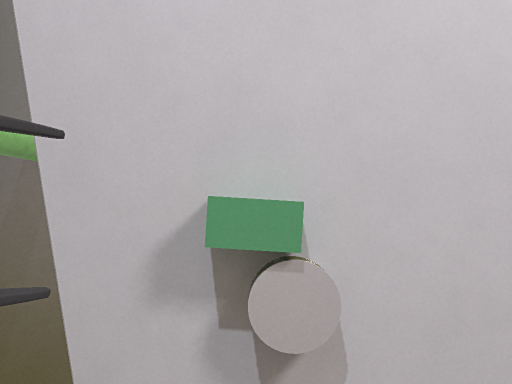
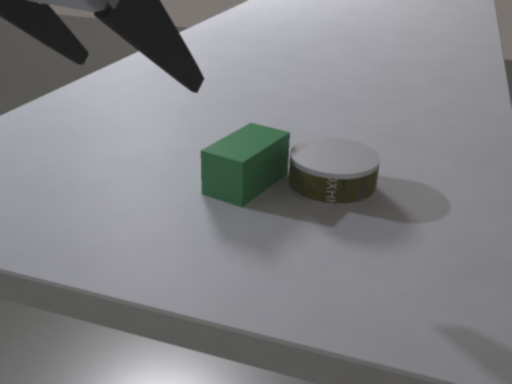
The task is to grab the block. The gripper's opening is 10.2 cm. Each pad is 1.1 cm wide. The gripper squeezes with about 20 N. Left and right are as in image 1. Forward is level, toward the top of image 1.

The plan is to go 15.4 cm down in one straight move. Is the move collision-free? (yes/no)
no
